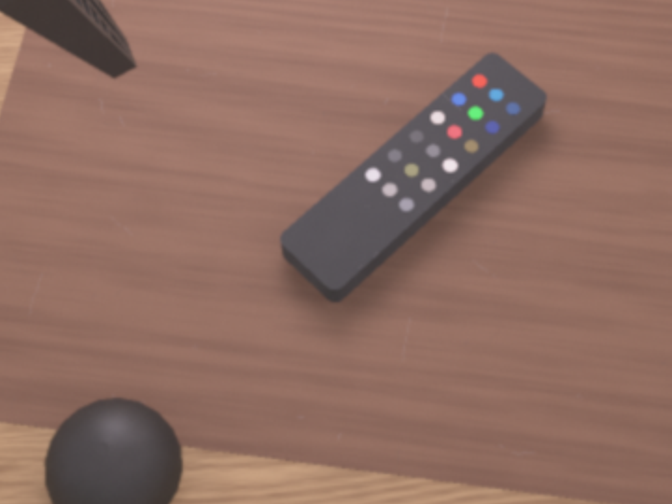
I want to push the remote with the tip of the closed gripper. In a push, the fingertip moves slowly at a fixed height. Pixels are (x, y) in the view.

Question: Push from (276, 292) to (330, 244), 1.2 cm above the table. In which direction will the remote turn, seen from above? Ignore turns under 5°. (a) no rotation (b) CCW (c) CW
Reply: a
